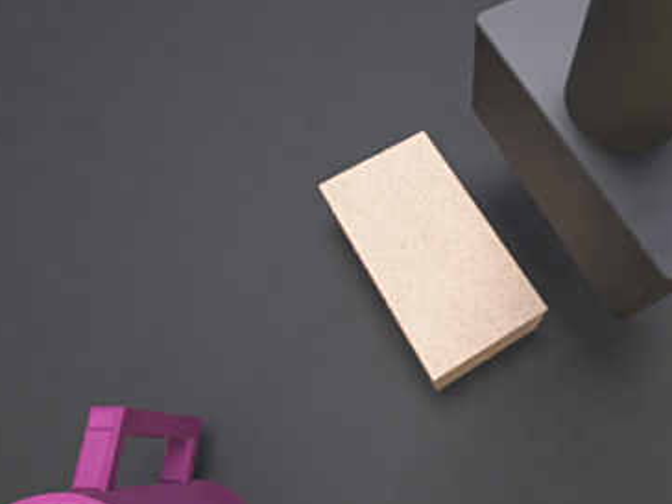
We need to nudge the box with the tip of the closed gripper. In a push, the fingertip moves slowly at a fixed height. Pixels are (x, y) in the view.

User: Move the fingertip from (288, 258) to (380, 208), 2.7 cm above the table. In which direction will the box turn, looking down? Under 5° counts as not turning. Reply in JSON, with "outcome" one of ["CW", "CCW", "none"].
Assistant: {"outcome": "CW"}
